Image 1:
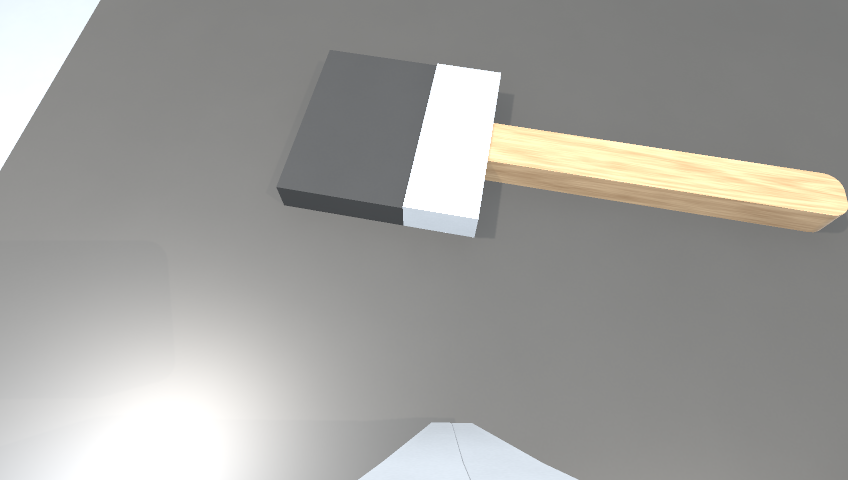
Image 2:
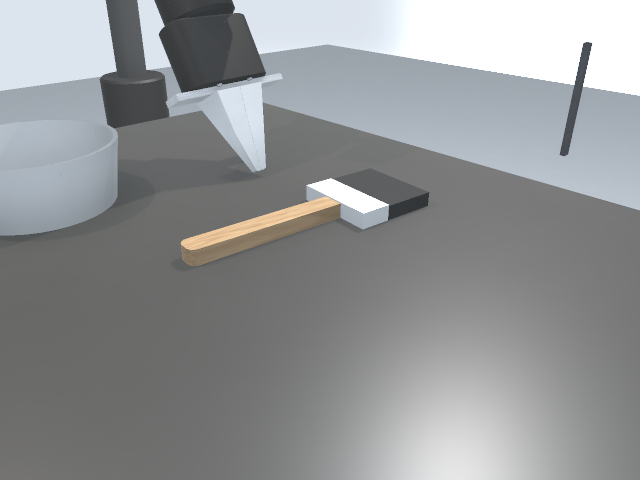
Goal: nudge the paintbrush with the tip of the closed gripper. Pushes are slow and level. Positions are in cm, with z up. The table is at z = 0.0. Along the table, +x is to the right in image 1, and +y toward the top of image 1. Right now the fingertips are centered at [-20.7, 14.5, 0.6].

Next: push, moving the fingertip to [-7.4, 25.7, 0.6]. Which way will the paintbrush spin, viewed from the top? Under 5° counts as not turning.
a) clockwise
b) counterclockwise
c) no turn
b

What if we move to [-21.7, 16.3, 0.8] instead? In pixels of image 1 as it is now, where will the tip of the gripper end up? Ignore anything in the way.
[415, 365]
